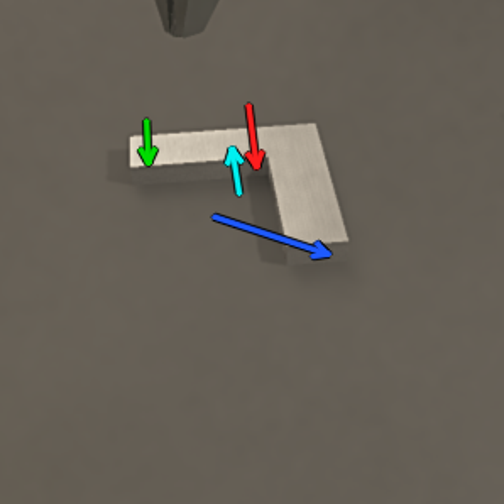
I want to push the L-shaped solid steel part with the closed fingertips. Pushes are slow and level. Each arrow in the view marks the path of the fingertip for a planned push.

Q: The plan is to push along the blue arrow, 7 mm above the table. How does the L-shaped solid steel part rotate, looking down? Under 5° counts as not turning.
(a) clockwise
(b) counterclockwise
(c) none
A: b
